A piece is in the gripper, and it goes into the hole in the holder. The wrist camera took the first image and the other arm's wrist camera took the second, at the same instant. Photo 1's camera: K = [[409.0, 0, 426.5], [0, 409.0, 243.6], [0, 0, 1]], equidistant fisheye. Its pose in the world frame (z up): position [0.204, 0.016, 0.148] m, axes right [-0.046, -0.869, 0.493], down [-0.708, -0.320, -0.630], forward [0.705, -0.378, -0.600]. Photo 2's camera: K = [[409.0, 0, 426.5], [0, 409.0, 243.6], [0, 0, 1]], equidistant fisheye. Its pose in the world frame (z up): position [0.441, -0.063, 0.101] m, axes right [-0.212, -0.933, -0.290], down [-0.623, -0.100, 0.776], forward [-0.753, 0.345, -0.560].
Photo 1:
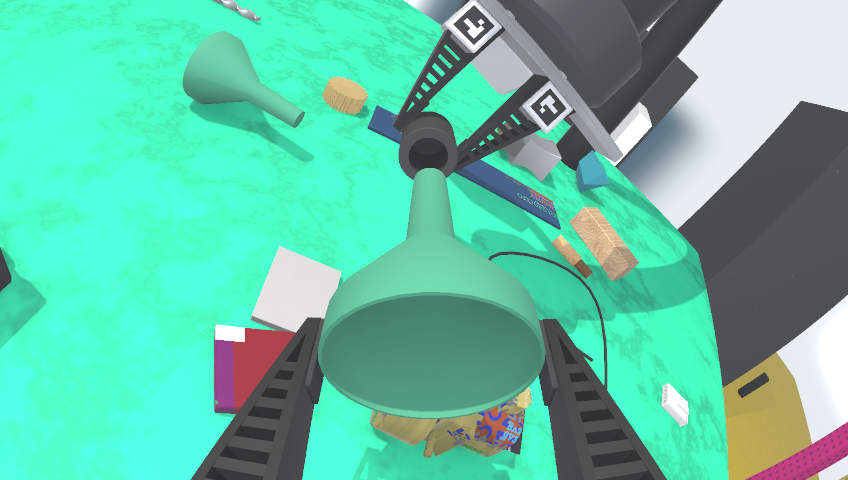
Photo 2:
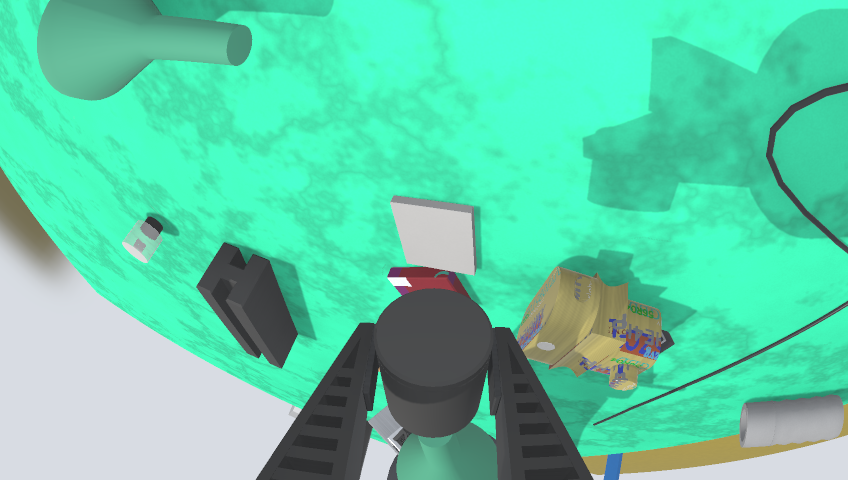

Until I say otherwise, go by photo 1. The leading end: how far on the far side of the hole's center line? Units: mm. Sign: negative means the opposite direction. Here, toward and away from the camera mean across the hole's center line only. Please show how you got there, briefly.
Photo 1: leading end at (430,182), hole at (428,156)
Photo 2: leading end at (434,430), hole at (433,395)
Let g be the gap along the axis, d the offset away from photo 1's camera, and s the offset to the right in photo 1
s ≈ 0.4 mm
In photo 1 it looks 8.7 mm out along the axis: 0.33 g + 0.94 d = 8.7
In photo 2 it looks 11.3 mm out along the axis: 0.44 g - 0.6 d + 0.67 s = 11.3
Solving: g = 25.5 mm, d = 0.3 mm
Final answer: 0.3
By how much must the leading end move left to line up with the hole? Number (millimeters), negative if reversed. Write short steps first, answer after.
Leading end at (430,182), hole at (428,156)
Gap along the axis ≈ 25.6 mm
Pushed straight in, it lands at (429,157)
Its miss has a component of 1.0 px right
Scale that way ≈ 2.51 px/mm
Offset = 1.0 / 2.51 = 0.4 mm
Final answer: 0.4
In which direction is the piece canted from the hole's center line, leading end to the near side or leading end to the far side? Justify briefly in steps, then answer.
Leading end at (430,182)
50 mm back along its center line: (431,287)
If it were straight, that would be at (432,265)
The difference has a component of 22.8 px to the far side
At about 3.35 px/mm, that's 22.8 / 3.35 = 6.8 mm
Its rear end leans asin(6.8 / 50) = 8° that way, so its leading end points to the near side
Final answer: near side
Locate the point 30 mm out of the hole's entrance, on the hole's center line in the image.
(428,186)
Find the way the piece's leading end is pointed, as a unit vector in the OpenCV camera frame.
[0.00, -0.64, 0.77]
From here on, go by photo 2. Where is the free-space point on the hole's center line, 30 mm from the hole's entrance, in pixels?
(433,434)
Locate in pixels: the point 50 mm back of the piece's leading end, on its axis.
(446,460)
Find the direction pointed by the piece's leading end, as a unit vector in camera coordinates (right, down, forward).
[-0.11, -0.66, -0.75]
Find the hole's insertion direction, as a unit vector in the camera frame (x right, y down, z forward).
[-0.01, -0.73, -0.68]
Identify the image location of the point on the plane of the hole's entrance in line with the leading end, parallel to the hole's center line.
(435,395)
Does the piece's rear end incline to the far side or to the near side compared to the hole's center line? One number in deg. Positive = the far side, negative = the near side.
6
